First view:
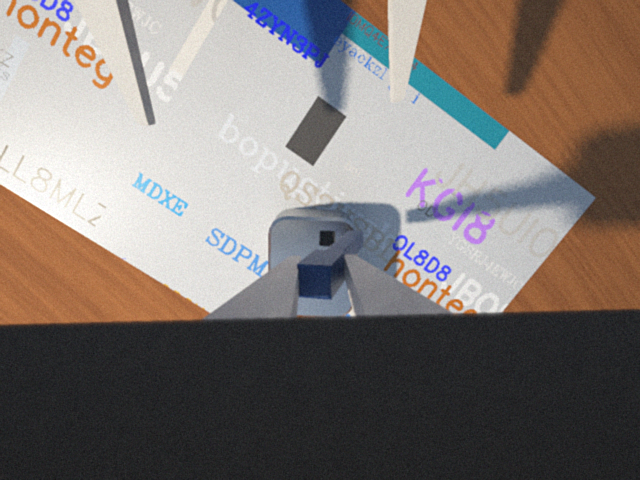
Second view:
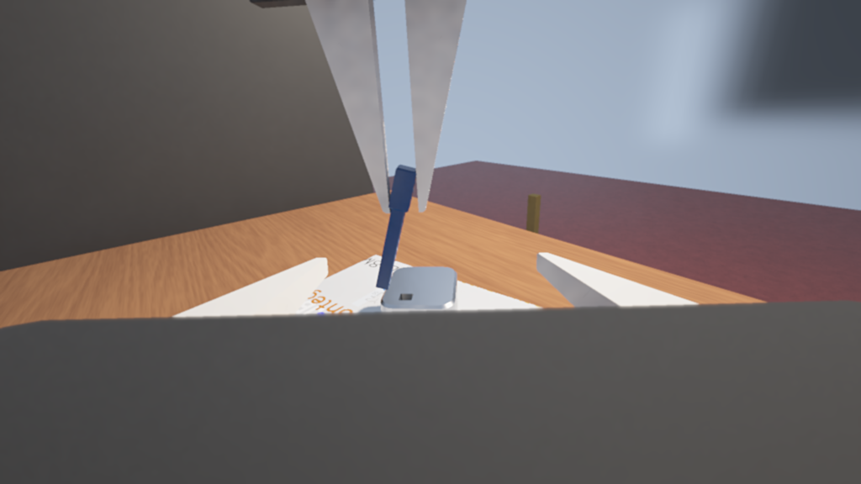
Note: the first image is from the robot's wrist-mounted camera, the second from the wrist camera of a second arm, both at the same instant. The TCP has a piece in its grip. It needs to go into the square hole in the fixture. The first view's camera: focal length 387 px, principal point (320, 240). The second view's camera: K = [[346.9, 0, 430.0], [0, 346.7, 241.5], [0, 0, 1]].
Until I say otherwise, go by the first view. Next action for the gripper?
Tilt the piece's back end 16 degrees right, pivoting on its tip. Roll it 3 degrees clockwise, as seen from its back end. Shift the piece 14.7 mm left and 1.9 mm down in the image. Then push it straight in.
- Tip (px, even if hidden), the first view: (355, 238)
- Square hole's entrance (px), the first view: (327, 238)
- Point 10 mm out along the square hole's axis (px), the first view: (328, 242)
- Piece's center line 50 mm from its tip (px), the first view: (333, 261)
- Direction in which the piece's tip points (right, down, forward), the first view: [0.26, -0.19, 0.95]
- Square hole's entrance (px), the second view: (406, 296)
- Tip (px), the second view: (382, 286)
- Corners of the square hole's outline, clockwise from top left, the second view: (400, 293), (413, 293), (411, 300), (398, 300)
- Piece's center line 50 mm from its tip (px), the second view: (397, 216)
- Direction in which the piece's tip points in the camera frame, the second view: [-0.23, 0.89, 0.38]
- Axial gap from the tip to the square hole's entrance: 9.6 mm
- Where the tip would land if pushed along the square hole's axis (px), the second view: (384, 298)
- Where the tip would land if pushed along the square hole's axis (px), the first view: (353, 235)
